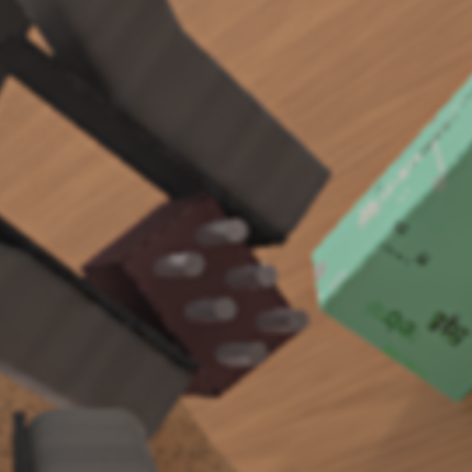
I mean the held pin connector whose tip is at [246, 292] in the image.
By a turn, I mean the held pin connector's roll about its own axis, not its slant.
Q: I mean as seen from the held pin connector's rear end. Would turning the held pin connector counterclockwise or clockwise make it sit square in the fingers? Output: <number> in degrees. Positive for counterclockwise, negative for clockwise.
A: -17
